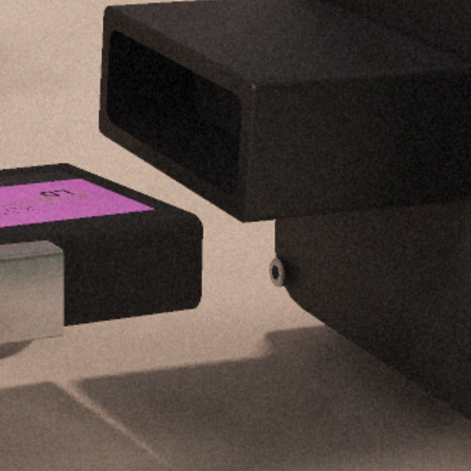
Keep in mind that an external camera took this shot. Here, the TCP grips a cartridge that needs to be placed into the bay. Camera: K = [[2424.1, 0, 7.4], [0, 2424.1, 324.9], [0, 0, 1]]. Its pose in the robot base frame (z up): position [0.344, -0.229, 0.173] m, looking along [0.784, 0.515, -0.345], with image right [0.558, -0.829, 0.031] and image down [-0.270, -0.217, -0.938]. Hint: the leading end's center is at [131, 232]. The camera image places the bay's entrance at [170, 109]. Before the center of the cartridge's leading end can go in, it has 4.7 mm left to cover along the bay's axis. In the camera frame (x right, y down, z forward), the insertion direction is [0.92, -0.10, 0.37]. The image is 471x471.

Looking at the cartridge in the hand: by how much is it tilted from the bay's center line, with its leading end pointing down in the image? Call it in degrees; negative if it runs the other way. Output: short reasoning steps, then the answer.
Leading end at [131, 232]
10 mm back along its center line: [80, 238]
If it were straight, that would be at [79, 237]
The difference has a component of 0.8 px down in the image
At about 5.75 px/mm, that's 0.8 / 5.75 = 0.1 mm
Its tail end leans asin(0.1 / 10) = 1° that way, so its leading end points up in the image
=> -1
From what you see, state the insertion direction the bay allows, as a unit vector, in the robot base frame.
[0.83, -0.55, 0.00]
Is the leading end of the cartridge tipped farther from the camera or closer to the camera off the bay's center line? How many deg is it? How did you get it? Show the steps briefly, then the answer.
If it were straight, the cartridge would be seen about 65° from end-on
It's seen about 61° from end-on
Its tail end leans 65 - 61 = 4° closer to the camera, so its leading end points farther from the camera
=> 4 degrees farther
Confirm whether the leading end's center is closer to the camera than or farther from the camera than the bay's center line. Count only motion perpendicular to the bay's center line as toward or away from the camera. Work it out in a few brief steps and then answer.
Leading end at [131, 232], bay at [170, 109]
Gap along the axis ≈ 4.7 mm
Pushed straight in, it lands at [155, 229]
Its miss has a component of 25.0 px farther from the camera
Scale that way ≈ 2.49 px/mm
Offset = 25.0 / 2.49 = 10.0 mm
=> farther
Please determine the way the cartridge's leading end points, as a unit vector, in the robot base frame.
[0.87, -0.50, -0.01]
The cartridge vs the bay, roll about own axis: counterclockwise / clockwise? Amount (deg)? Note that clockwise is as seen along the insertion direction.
5 degrees counterclockwise
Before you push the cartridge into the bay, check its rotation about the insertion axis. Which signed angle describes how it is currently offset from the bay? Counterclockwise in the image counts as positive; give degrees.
+5°
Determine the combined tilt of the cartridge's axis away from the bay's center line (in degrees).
4
